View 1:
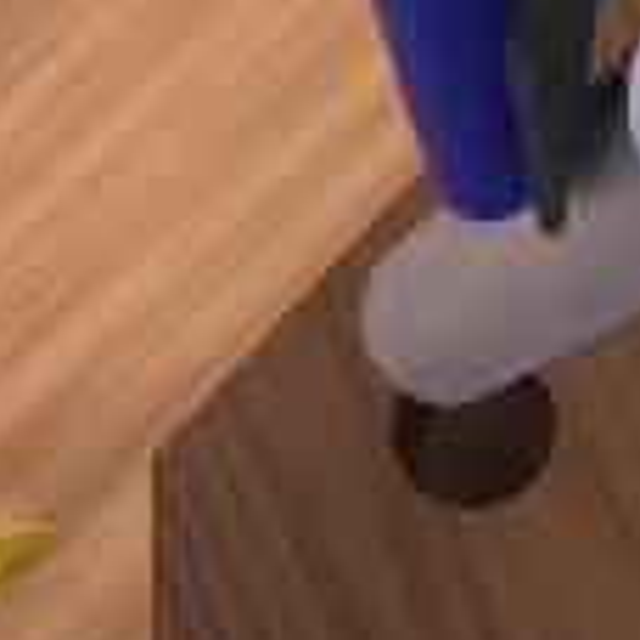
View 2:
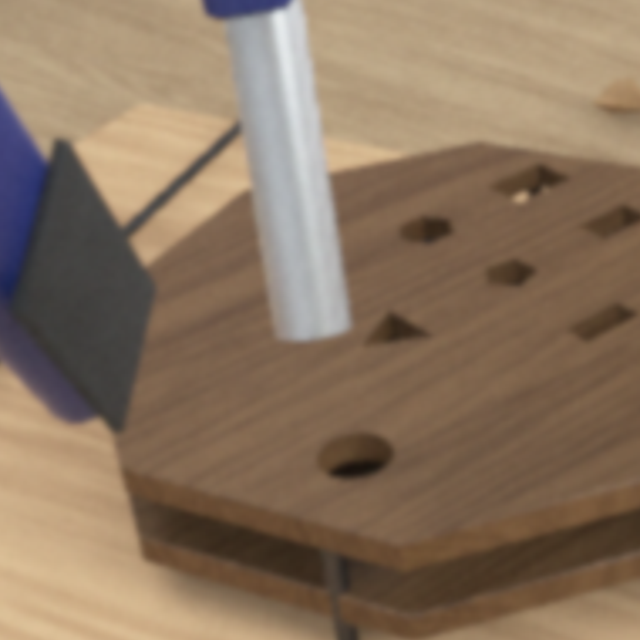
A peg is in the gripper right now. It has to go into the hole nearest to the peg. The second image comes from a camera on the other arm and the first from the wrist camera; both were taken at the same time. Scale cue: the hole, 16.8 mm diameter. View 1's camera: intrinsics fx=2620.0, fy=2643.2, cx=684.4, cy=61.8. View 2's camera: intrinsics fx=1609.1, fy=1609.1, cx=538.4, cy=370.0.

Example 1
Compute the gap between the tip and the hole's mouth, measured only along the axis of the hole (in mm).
33
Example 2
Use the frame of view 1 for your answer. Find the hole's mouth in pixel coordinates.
(472, 425)
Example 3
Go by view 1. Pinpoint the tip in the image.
(447, 317)
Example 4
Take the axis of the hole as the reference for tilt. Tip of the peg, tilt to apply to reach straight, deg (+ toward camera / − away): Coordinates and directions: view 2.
-19°
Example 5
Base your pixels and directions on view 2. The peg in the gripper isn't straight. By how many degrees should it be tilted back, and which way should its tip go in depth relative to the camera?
19°, tip away from the camera
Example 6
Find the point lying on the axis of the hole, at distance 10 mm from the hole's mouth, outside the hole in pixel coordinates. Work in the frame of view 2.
(349, 418)
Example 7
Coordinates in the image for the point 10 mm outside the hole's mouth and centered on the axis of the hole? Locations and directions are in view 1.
(463, 408)
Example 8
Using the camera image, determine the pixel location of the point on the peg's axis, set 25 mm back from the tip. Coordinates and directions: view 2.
(294, 209)
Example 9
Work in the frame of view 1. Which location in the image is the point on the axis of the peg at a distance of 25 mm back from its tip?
(518, 267)
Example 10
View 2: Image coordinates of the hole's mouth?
(355, 455)
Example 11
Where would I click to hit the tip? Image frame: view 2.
(313, 330)
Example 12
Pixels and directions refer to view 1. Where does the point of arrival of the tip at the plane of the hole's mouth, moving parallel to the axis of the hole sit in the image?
(479, 381)
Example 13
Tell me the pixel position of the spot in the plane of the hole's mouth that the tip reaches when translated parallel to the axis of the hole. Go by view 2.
(334, 458)
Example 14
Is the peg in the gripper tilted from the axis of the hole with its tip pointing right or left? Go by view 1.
Left
